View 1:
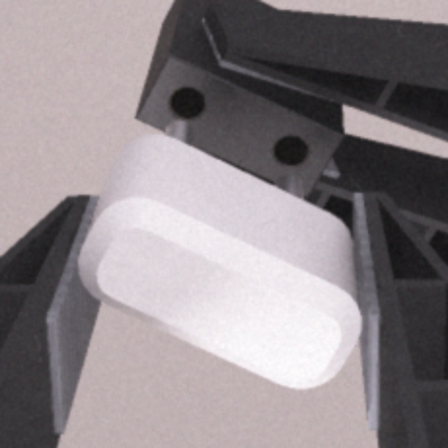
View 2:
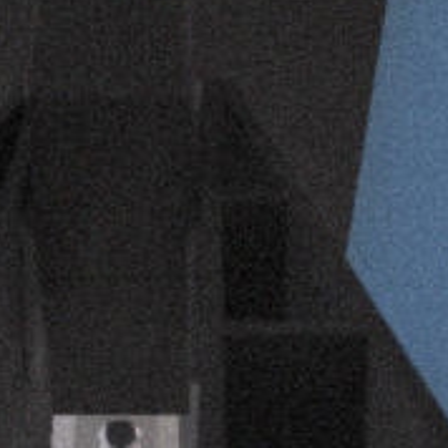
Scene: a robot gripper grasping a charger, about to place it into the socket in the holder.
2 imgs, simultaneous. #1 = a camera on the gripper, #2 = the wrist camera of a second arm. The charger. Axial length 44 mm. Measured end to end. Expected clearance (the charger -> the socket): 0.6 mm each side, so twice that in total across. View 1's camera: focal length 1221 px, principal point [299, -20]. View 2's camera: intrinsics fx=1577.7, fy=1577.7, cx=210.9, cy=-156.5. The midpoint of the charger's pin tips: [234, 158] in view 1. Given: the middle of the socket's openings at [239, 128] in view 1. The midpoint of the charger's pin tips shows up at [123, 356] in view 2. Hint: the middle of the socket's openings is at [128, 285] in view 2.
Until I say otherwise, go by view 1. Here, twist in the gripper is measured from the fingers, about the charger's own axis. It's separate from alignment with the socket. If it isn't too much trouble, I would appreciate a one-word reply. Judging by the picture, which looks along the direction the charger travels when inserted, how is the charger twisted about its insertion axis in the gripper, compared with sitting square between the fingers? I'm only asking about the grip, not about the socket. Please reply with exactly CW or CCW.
CW
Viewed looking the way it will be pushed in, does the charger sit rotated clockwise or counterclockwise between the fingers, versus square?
clockwise
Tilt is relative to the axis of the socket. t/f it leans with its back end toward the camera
true
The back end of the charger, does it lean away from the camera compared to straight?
No
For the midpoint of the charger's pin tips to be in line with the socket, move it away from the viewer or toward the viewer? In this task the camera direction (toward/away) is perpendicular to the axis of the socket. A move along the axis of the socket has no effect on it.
away
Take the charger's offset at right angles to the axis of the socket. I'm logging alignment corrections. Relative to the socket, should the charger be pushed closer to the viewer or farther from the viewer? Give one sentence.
It should be pushed farther from the viewer.
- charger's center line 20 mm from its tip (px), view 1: [229, 216]
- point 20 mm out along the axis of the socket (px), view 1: [232, 189]
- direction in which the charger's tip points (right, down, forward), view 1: [-0.01, -0.26, 0.97]
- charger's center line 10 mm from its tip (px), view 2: [119, 410]
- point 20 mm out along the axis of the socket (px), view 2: [134, 404]
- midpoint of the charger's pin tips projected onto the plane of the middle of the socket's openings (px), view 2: [120, 280]
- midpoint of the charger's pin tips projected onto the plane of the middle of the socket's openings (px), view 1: [238, 122]
